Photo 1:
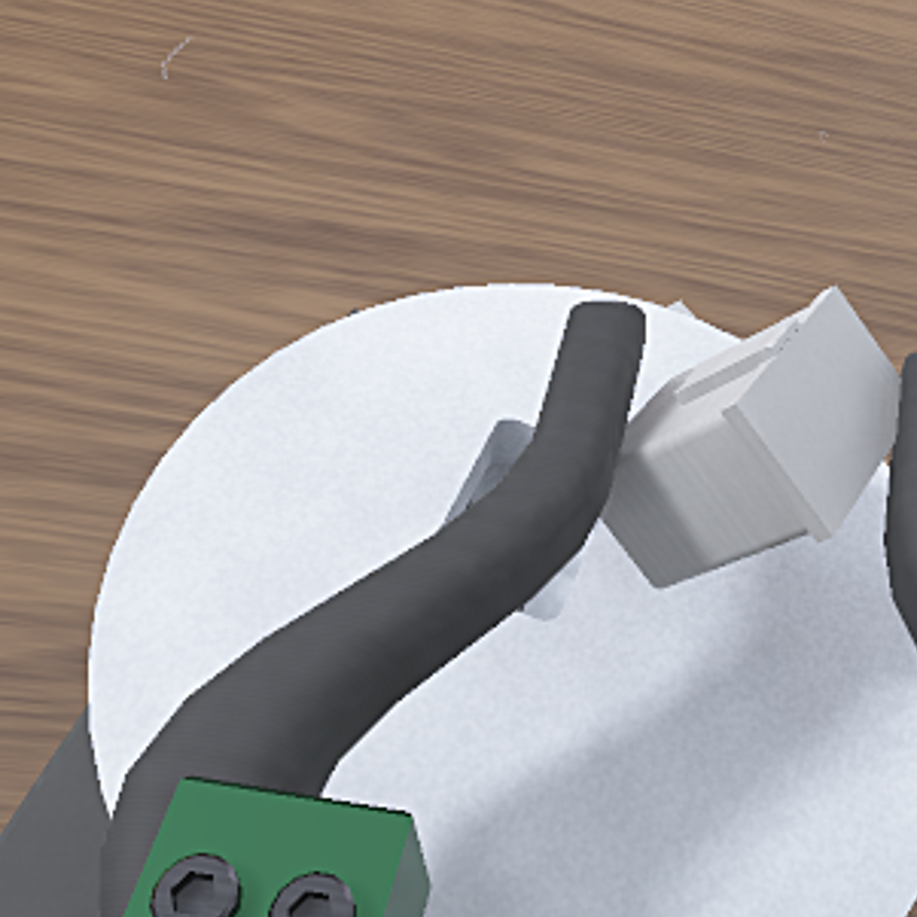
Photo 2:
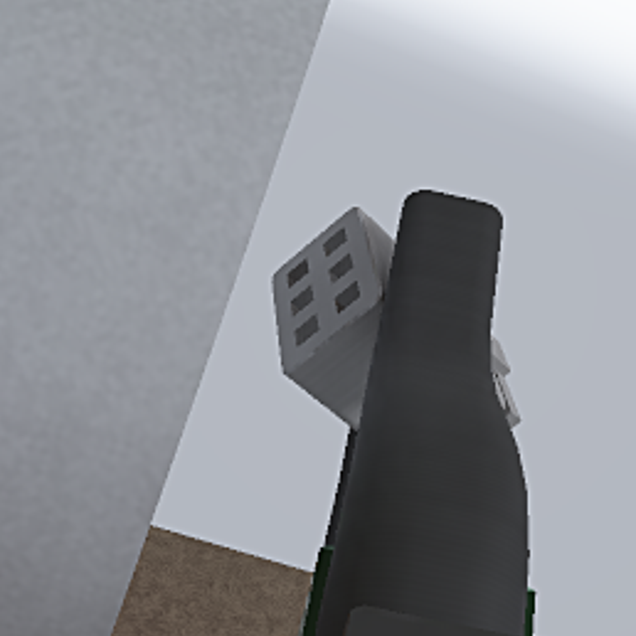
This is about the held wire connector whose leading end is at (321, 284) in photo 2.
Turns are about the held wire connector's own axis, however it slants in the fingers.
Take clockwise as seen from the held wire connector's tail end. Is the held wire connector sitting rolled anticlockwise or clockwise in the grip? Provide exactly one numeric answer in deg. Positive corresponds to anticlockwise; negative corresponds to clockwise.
-25.8
